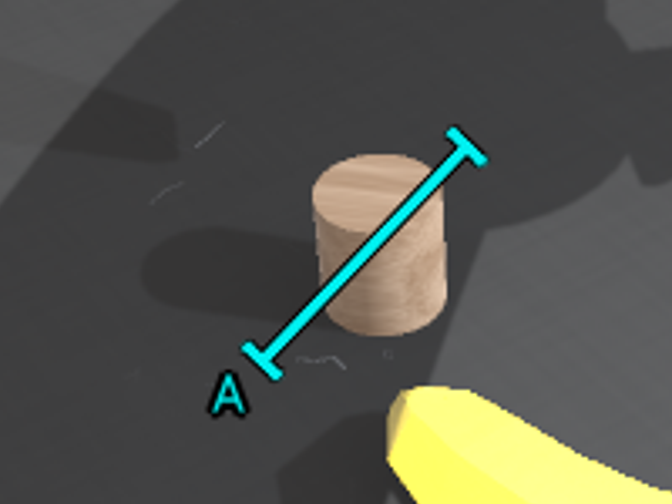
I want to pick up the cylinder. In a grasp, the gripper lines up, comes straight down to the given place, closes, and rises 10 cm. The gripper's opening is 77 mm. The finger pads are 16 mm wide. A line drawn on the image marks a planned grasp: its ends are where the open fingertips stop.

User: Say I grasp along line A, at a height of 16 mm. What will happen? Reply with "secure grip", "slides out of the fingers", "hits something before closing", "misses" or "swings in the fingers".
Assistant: secure grip
